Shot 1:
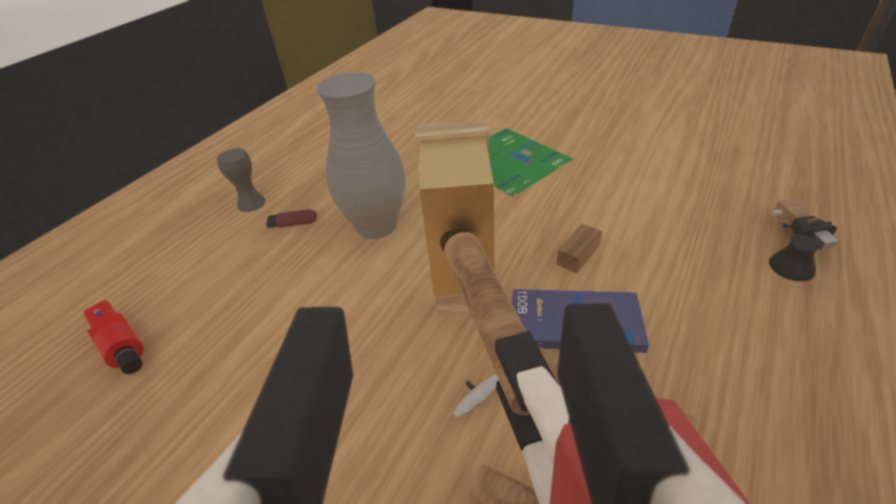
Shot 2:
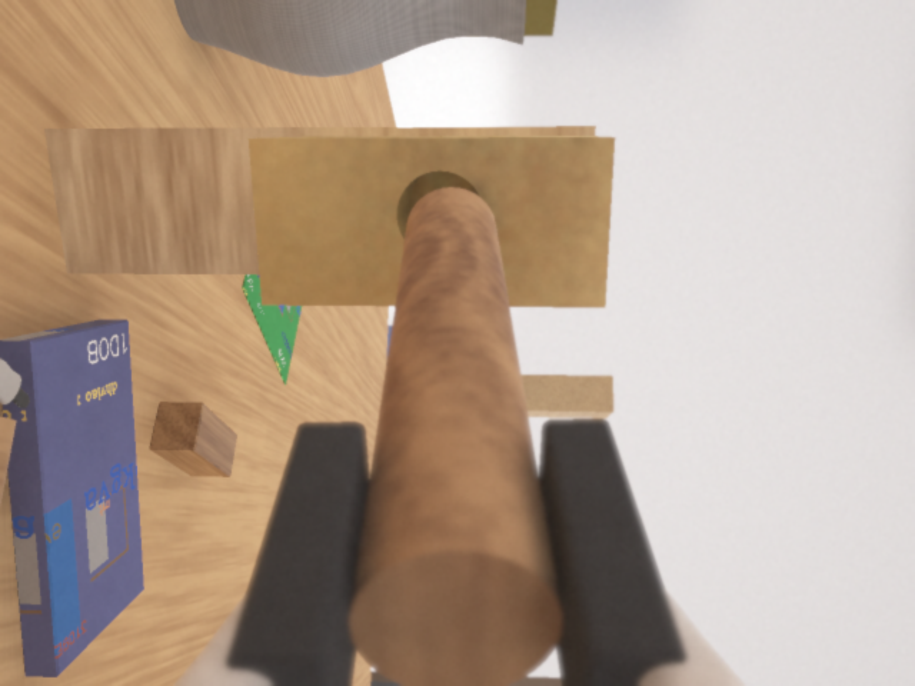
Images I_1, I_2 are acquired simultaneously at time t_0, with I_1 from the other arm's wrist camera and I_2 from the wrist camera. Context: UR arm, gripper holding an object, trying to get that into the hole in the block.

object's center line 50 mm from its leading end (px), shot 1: [490, 306]

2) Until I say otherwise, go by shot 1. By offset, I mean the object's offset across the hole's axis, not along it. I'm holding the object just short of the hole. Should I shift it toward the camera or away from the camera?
I should shift it away from the camera.

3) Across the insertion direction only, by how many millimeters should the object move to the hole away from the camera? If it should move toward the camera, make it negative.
+2.9 mm
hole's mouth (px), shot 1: [457, 242]
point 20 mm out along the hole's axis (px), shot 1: [458, 266]
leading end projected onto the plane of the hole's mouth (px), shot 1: [460, 238]
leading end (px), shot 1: [461, 246]
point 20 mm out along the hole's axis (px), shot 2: [433, 227]
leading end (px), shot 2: [451, 231]
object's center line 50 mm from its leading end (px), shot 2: [452, 340]
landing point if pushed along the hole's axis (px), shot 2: [453, 226]
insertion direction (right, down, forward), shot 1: [-0.05, -0.66, 0.75]

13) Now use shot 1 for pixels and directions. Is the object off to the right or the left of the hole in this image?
The right

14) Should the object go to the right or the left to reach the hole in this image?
The left

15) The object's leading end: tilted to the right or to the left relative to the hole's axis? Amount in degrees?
left, 13°

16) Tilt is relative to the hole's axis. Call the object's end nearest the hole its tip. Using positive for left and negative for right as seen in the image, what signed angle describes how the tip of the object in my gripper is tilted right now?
13°
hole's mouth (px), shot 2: [440, 216]

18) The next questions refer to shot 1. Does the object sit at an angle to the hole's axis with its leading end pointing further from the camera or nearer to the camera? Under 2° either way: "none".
further

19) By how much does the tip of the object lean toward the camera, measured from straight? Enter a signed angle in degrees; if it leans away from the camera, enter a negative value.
-3°

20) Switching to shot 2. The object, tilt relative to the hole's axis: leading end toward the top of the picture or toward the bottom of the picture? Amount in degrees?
up, 13°

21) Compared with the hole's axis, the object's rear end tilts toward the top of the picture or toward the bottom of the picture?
down
